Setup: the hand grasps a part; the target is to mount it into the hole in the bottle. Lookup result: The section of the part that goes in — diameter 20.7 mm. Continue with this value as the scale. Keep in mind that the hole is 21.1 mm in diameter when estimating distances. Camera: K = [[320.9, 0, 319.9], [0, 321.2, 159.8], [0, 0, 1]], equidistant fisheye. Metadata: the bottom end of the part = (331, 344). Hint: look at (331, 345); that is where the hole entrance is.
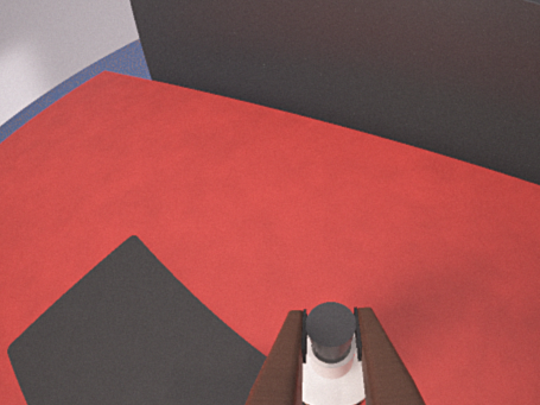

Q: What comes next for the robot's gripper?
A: It's lined up and straight, so slide it straight in.
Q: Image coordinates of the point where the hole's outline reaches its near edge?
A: (332, 363)
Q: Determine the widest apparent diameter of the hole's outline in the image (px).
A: 40 px
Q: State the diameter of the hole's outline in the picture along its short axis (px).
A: 36 px
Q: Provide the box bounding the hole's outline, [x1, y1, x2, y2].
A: [311, 327, 351, 363]
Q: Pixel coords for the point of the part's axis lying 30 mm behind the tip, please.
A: (330, 325)
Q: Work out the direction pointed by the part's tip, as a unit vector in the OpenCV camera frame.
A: [0.04, 0.76, 0.65]
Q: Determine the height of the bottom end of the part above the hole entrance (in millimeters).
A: 2.9 mm
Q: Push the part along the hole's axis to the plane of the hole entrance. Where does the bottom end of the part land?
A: (331, 345)
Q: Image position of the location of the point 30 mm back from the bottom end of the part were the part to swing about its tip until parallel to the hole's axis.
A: (330, 325)
